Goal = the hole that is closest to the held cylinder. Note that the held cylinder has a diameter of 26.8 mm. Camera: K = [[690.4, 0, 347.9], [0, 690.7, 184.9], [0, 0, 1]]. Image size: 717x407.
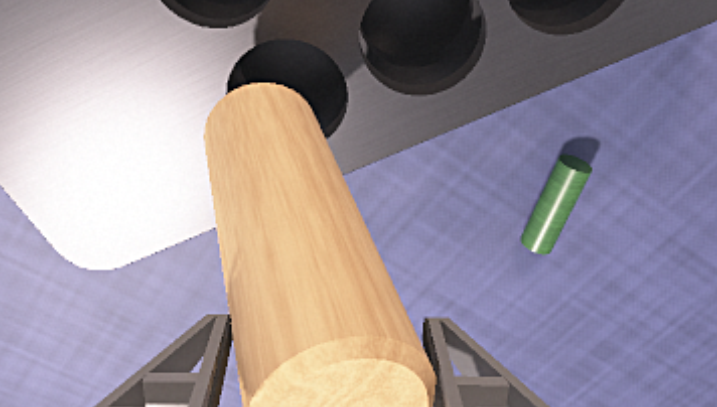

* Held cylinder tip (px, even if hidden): (260, 131)
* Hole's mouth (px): (287, 97)
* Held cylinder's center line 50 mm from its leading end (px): (298, 257)
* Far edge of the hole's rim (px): (277, 150)
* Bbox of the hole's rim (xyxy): [226, 39, 348, 151]
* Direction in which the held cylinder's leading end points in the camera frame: [-0.24, -0.51, 0.83]
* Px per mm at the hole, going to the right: 3.8
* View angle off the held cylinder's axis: 28°
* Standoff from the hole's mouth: 19.2 mm
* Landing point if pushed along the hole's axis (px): (267, 98)
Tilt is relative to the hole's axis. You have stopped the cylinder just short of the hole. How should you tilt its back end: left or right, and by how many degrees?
Left, 13°
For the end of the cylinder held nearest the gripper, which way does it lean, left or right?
right
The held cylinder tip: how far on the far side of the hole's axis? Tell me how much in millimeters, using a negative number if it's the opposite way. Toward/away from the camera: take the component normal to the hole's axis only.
1.4
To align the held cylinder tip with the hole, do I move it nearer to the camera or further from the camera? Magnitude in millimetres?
Nearer, 1.4 mm
